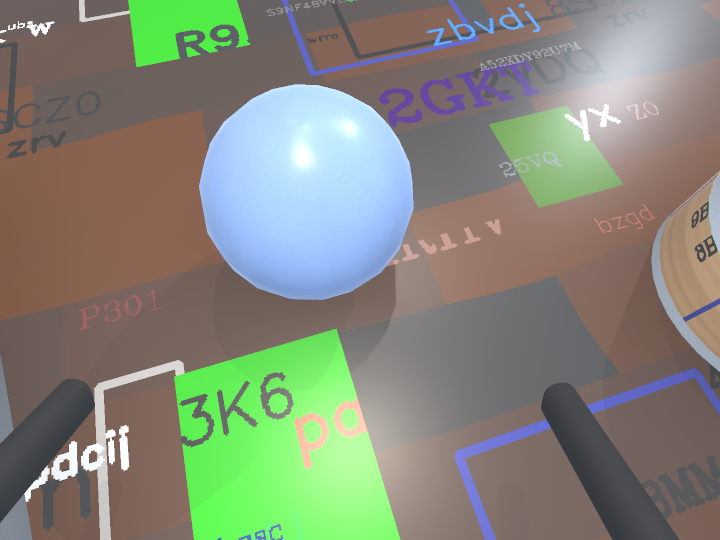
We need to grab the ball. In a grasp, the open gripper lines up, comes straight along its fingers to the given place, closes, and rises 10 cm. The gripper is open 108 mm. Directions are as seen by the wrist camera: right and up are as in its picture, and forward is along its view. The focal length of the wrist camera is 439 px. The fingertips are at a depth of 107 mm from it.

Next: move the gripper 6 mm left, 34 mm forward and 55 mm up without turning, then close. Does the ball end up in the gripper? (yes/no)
yes

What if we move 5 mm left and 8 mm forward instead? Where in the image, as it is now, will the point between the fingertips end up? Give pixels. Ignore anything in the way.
(300, 386)
